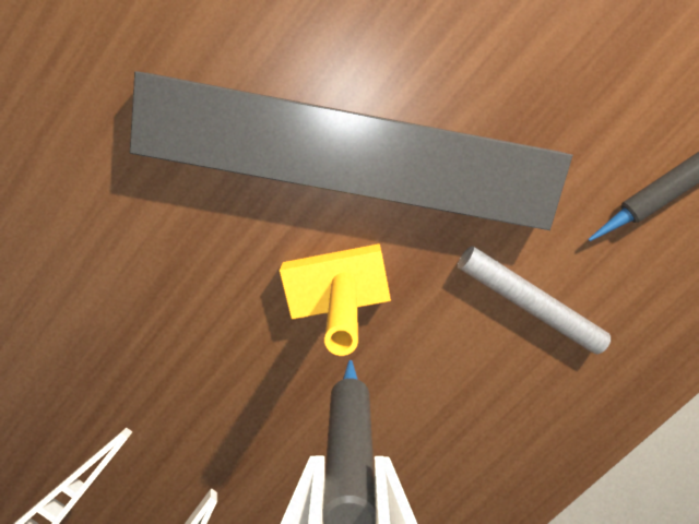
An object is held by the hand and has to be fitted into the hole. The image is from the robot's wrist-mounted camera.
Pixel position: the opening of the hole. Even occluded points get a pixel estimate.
[341, 340]
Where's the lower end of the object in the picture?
[350, 362]
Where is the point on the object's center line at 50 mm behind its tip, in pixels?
[349, 457]
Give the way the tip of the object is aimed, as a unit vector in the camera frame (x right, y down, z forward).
[0.01, -0.30, 0.96]
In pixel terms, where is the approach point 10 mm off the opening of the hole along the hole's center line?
[340, 353]
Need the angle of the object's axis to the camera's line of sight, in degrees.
27.8 deg
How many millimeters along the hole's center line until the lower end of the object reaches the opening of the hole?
9.1 mm
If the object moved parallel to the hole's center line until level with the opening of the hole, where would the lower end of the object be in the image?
[350, 349]
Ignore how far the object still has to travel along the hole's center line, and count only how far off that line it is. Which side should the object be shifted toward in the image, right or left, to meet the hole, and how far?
Left, 3.3 mm
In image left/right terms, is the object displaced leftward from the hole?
No
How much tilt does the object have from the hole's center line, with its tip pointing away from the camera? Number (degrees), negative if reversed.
-0.2
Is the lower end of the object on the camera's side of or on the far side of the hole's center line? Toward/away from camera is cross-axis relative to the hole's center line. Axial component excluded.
far side
